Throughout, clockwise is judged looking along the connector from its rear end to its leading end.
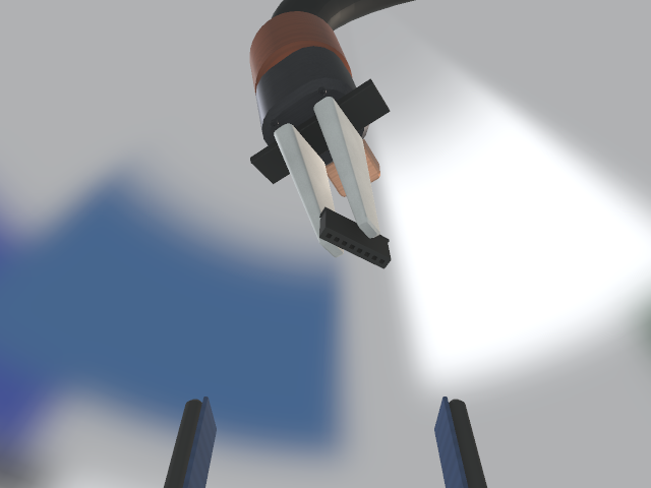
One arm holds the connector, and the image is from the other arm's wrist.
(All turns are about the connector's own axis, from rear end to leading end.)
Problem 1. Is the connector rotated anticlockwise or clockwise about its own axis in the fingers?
Clockwise

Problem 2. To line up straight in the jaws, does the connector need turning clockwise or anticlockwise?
Anticlockwise
